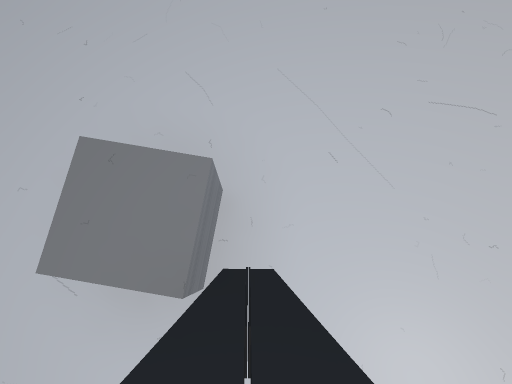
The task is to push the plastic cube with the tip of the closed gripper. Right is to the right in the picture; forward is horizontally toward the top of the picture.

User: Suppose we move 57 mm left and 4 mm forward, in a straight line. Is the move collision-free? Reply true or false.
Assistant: false
